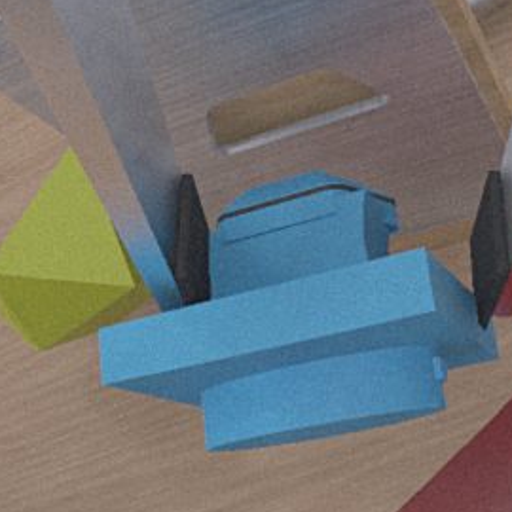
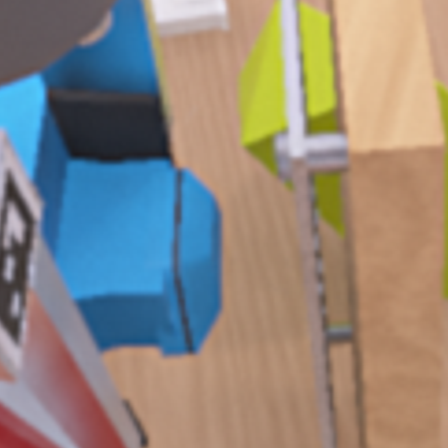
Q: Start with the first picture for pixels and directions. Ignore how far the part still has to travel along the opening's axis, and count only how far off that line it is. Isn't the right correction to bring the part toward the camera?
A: Yes

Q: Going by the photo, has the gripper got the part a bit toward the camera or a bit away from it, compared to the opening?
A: A bit away from the camera, 3.3 mm.

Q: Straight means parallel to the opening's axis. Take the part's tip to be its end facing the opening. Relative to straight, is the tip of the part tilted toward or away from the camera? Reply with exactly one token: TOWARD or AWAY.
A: TOWARD

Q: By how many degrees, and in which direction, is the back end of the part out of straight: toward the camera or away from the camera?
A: 3°, away from the camera

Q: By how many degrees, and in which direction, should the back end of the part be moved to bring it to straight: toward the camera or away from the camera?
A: 3°, toward the camera

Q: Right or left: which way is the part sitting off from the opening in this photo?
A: left

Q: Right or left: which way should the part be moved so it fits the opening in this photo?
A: right
